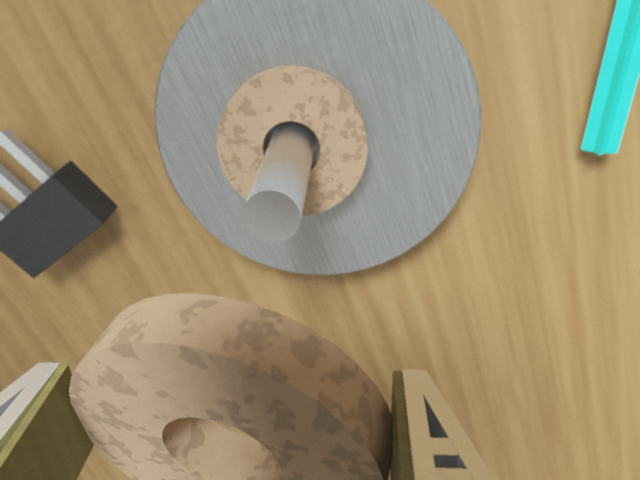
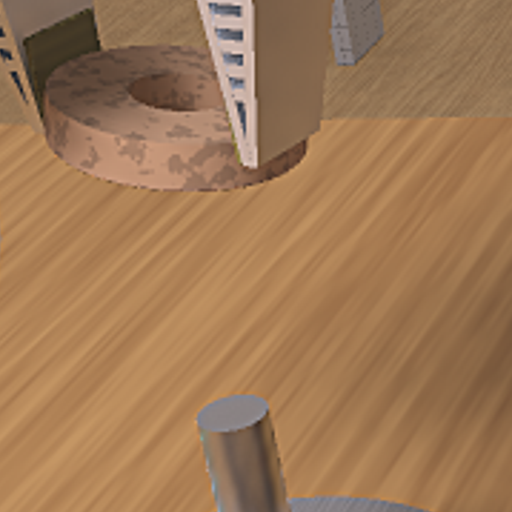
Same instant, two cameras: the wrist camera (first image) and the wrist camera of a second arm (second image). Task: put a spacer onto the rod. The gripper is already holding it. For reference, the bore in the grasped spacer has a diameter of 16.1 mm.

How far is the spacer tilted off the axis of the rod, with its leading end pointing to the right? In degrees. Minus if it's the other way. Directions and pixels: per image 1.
+9.2
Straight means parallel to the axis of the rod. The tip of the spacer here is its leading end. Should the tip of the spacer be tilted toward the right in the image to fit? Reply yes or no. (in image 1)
no
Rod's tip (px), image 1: (271, 217)
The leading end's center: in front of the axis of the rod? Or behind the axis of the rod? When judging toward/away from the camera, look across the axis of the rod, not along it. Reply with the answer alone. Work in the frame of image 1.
Behind
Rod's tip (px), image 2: (232, 412)
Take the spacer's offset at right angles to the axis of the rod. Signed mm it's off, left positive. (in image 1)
-3.6 mm
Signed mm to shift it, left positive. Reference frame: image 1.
3.6 mm
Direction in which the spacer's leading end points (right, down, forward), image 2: [-0.09, 0.88, 0.46]
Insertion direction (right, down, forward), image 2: [0.16, 0.88, 0.44]
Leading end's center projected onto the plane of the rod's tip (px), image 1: (284, 232)
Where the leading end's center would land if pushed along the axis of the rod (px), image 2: (235, 399)
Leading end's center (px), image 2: (177, 138)
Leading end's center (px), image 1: (244, 404)
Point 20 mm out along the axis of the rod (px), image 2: (208, 307)
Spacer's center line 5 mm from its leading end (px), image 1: (229, 436)
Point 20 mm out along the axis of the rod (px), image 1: (256, 269)
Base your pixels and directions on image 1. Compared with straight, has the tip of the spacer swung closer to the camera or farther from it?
closer
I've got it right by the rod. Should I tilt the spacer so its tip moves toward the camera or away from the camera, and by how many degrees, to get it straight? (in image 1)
Tip away from the camera, 11.0°
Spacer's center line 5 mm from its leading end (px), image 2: (178, 109)
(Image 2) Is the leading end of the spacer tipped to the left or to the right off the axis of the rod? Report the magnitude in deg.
Left, 13.8°
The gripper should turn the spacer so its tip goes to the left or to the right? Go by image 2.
So the tip goes to the right.
